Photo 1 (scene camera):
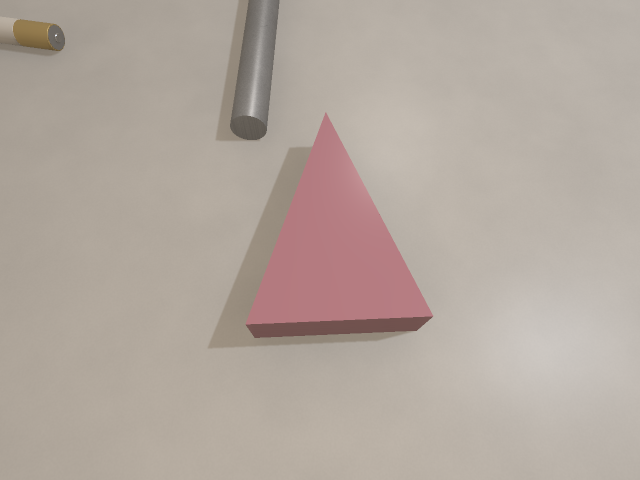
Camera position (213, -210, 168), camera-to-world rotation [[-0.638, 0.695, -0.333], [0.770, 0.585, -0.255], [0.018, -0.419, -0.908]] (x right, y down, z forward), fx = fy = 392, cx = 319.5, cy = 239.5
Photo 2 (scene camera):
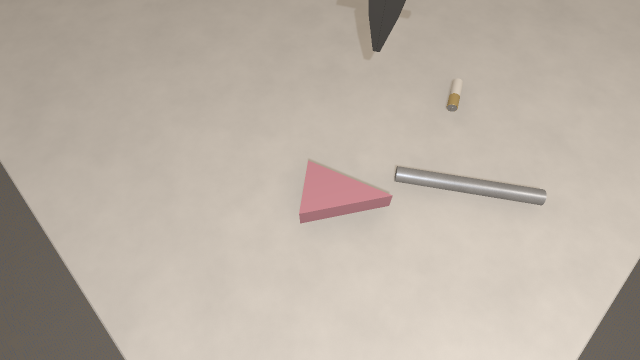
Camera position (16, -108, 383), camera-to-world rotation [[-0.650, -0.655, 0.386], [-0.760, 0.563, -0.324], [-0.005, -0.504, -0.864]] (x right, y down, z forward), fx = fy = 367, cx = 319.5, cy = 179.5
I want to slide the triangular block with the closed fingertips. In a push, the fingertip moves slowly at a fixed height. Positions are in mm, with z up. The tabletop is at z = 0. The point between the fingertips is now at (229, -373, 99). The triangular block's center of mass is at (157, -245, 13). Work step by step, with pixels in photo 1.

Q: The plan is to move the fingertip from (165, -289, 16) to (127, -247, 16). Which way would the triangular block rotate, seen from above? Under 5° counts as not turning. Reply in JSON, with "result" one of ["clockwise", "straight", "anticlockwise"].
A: Center of mass: (333, 251)
Path: (246, 202) to (373, 199)
Looking along the push, its line passes 23 mm left of the center of mass.
Pushing on the left turns it clockwise.
Answer: {"result": "clockwise"}
